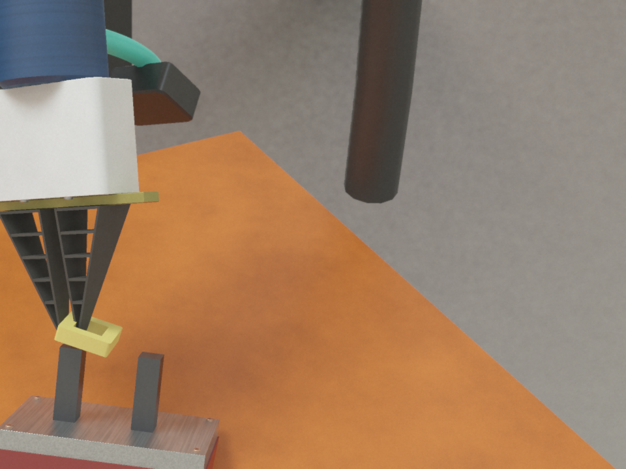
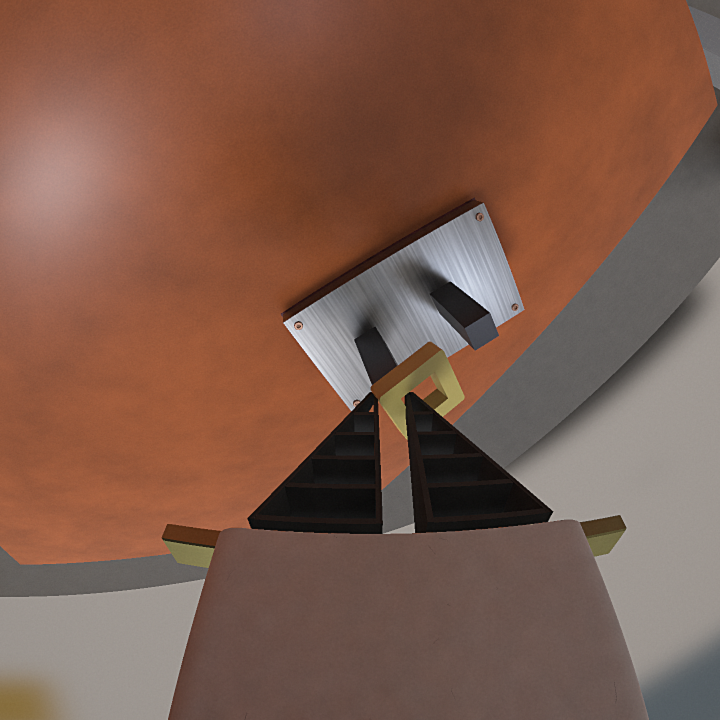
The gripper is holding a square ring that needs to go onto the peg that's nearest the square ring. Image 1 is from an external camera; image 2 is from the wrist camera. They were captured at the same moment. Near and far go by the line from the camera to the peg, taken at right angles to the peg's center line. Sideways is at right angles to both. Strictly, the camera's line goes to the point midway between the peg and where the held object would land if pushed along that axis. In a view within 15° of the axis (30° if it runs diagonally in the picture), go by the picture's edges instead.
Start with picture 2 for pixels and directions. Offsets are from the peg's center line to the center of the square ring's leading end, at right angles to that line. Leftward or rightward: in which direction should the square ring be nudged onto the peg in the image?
Leftward

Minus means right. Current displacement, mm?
-8 mm

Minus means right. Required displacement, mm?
8 mm

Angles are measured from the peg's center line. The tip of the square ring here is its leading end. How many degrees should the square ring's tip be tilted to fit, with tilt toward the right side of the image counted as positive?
12°

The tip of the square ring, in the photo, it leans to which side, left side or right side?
left

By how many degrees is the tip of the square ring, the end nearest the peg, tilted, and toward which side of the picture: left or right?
12° to the left

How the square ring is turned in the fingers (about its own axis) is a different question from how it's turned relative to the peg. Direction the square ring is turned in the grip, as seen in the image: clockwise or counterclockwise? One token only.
counterclockwise
